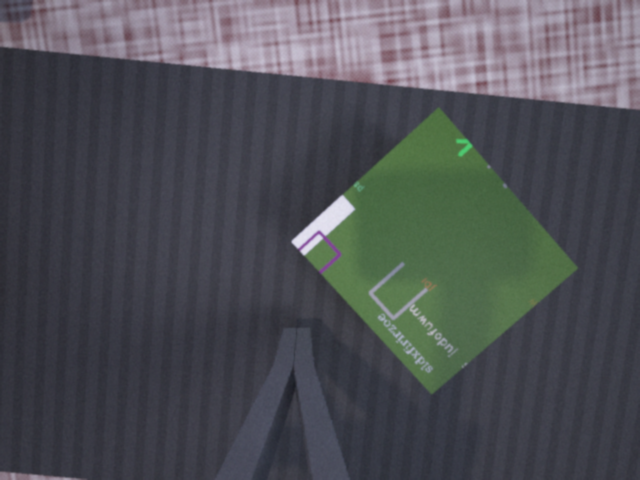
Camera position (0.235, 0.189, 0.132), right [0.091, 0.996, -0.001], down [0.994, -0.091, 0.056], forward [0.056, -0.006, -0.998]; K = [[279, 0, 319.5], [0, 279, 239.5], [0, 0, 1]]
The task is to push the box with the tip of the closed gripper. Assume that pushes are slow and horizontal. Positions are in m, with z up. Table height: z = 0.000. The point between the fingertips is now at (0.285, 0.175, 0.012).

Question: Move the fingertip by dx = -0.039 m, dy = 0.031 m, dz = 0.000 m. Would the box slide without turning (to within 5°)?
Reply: No.

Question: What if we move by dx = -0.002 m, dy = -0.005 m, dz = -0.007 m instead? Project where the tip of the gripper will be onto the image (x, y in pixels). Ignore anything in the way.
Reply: (287, 330)

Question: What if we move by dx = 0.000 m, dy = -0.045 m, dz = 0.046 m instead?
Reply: (120, 424)

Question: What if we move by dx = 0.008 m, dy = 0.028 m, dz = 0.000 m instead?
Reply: (362, 353)

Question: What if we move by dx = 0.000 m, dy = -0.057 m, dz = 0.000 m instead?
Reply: (168, 352)
